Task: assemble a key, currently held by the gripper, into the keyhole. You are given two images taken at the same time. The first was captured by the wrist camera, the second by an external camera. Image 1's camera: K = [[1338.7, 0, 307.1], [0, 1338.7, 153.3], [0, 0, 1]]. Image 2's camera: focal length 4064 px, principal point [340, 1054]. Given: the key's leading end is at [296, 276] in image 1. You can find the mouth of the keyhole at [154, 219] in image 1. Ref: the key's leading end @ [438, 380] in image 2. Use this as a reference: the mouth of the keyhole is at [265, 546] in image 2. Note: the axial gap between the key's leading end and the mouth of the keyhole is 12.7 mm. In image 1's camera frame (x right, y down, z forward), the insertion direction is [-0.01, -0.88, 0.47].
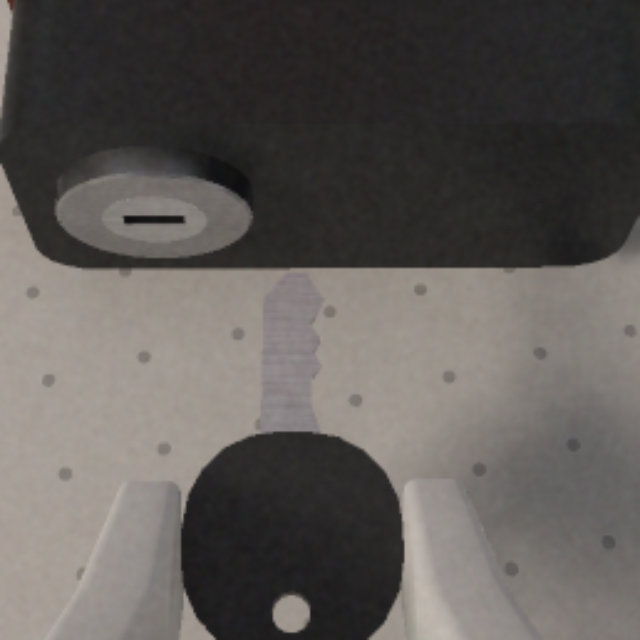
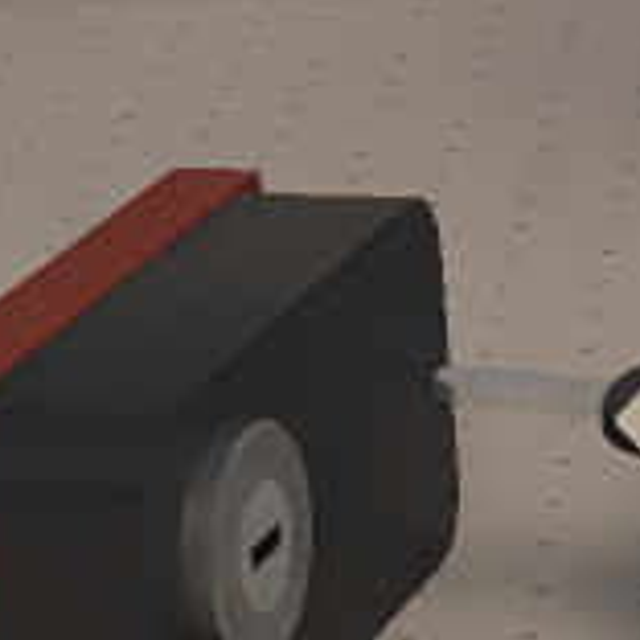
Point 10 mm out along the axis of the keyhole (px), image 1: [150, 292]
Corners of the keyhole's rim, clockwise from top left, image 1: [123, 216], [184, 215], [185, 223], [125, 223]
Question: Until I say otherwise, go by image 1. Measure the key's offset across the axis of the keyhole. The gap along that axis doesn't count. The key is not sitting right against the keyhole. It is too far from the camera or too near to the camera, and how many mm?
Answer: Too near to the camera, by 12.5 mm.
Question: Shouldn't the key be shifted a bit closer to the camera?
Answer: No
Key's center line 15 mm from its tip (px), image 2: [579, 394]
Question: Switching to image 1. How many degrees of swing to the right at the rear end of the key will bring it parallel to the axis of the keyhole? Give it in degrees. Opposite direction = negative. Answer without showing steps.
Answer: +1
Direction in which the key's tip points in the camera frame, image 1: [0.01, -0.90, 0.43]
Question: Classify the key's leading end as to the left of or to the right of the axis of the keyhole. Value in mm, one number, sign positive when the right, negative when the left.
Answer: +17.3
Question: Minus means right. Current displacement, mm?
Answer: -17.3 mm
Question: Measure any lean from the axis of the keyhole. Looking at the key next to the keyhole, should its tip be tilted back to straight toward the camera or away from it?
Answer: Its tip should be tilted back away from the camera.
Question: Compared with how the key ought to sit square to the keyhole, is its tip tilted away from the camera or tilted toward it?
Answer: Toward it
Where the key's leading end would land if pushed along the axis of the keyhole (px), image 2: [321, 375]
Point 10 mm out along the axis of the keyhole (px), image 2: [359, 552]
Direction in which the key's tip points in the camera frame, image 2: [-0.92, -0.15, 0.35]
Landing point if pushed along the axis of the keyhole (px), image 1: [295, 178]
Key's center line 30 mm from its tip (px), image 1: [292, 542]
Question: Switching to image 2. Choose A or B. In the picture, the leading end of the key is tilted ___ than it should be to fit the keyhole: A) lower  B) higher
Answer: B
